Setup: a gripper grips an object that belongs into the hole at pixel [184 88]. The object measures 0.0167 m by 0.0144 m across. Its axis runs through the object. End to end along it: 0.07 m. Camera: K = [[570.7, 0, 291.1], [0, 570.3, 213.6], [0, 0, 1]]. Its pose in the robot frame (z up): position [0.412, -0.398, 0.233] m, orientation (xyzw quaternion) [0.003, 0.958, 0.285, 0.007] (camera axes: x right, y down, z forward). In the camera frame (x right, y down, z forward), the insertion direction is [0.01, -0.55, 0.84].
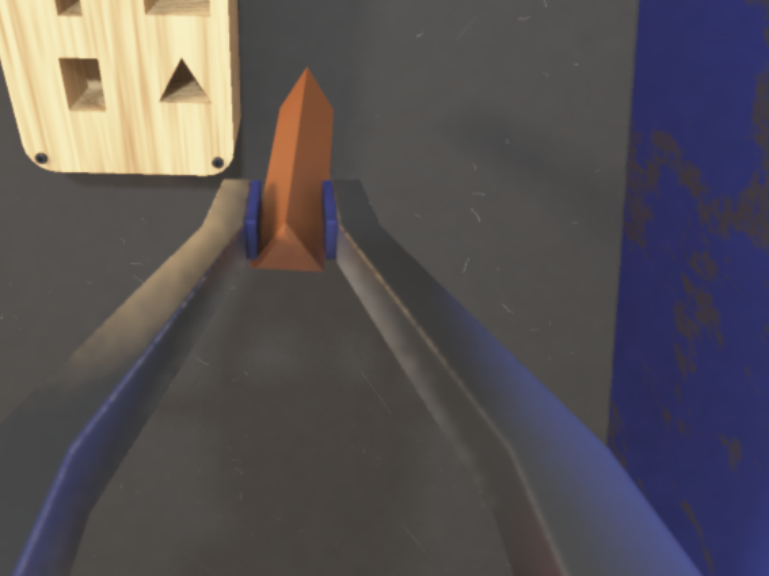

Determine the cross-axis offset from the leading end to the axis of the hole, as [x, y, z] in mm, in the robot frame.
[39.9, 1.9, 0.0]

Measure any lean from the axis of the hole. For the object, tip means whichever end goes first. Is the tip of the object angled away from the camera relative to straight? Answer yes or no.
no

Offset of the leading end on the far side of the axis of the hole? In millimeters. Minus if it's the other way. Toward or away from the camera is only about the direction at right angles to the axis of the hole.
-12.3

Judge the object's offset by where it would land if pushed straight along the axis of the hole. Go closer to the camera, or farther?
Farther.

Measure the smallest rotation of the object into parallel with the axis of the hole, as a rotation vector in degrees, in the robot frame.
[9, -4, 0]

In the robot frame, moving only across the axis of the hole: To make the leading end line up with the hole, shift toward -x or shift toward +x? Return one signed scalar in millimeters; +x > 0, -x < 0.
+39.9

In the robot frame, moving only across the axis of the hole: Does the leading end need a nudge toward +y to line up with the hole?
yes

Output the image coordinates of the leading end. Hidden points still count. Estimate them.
x=307, y=93

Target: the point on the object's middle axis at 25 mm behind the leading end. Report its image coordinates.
x=301, y=140

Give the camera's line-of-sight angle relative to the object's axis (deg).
30

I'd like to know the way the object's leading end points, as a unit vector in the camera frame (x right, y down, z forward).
[0.09, -0.67, 0.74]

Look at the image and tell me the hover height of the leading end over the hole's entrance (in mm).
10.4

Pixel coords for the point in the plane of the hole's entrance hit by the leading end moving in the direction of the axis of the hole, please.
x=306, y=81

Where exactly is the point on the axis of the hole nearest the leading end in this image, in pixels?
x=178, y=100

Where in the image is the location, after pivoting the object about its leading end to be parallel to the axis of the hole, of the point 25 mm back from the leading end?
x=308, y=127
